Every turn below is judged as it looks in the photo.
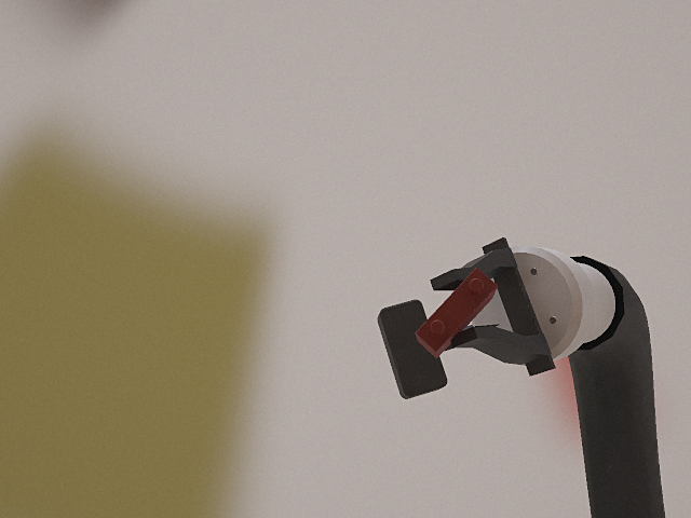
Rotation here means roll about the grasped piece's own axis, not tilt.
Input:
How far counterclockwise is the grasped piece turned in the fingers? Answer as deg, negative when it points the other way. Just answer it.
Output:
+29
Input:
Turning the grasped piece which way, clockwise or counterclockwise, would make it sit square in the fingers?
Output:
clockwise
